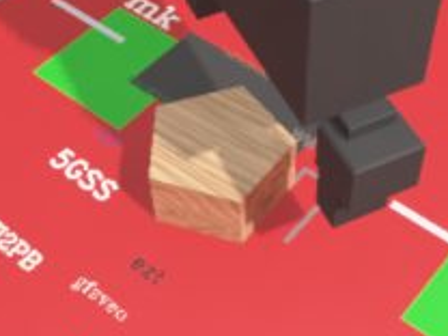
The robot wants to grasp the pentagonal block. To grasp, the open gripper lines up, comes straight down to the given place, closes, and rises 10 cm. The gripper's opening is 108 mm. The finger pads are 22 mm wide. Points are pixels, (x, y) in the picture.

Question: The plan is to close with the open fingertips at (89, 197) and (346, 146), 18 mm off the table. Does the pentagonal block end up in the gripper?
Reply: Yes
